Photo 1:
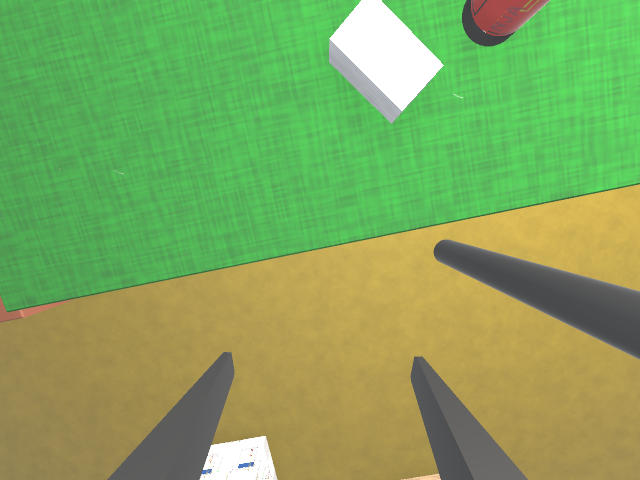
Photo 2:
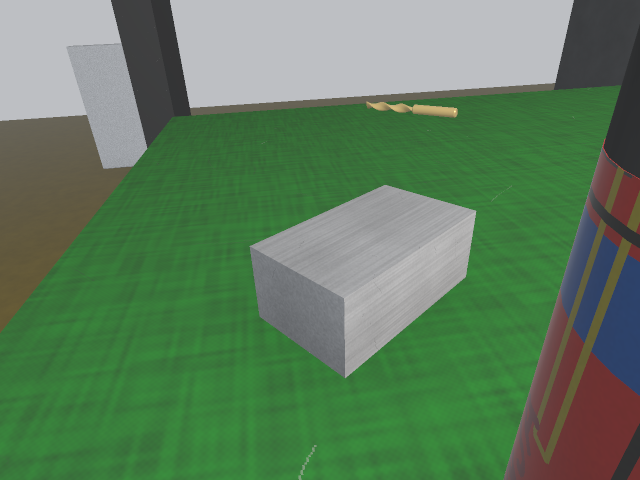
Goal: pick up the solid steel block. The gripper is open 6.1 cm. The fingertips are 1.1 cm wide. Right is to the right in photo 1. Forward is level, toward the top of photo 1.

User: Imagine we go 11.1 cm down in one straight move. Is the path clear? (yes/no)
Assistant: yes
